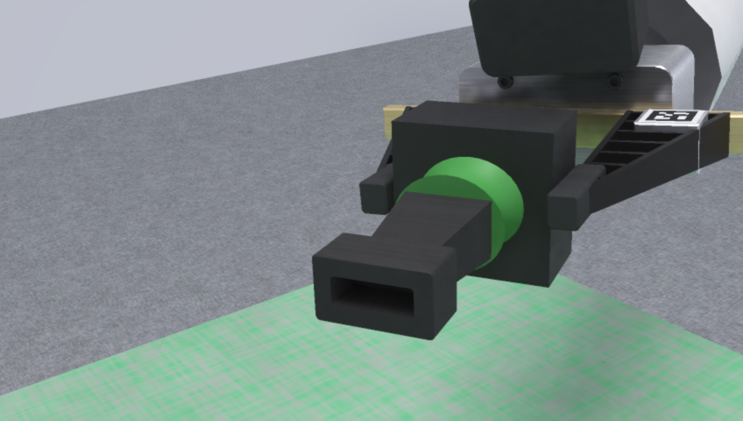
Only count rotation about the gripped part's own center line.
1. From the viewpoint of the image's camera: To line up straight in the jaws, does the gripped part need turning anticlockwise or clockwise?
Anticlockwise

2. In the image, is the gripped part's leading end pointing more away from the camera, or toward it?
Toward
